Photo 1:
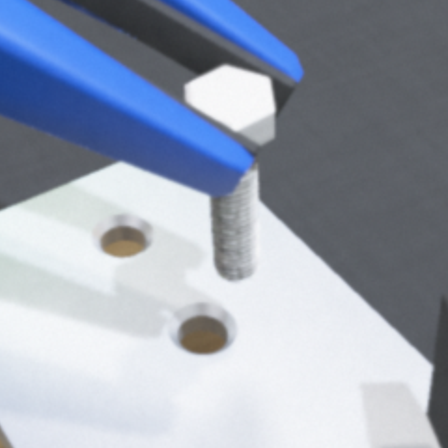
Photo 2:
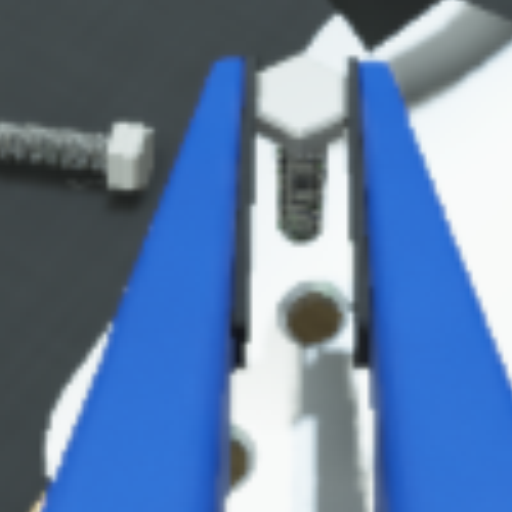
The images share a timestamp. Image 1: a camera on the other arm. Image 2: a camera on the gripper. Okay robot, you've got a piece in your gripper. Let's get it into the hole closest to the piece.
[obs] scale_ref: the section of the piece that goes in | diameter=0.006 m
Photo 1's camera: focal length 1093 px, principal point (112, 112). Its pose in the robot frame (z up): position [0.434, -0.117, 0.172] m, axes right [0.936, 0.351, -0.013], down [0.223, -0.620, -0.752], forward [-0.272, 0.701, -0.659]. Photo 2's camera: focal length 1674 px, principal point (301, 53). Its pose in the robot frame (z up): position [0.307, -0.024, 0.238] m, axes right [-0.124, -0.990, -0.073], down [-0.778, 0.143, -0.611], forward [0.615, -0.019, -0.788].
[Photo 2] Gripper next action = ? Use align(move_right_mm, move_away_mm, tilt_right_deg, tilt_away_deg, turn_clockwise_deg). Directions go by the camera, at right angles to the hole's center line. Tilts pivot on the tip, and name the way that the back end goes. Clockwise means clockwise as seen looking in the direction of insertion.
align(-1.2, -4.7, -6, 1, 0)
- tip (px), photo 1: (236, 265)
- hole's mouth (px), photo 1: (202, 328)
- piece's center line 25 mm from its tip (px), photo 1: (230, 125)
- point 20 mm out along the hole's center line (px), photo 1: (202, 221)
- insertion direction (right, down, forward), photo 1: [0.05, 0.79, 0.60]
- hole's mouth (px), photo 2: (313, 313)
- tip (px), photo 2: (301, 225)
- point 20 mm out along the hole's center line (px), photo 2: (294, 240)
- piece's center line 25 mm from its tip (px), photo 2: (301, 116)
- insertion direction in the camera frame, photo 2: [0.12, 0.55, 0.82]
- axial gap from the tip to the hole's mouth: 14.5 mm
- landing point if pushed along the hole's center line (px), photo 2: (314, 278)
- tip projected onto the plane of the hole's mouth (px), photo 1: (234, 341)
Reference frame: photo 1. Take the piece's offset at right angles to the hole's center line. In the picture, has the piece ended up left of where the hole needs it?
No
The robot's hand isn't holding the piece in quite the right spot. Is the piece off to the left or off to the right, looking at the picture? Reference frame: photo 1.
It's off to the right.
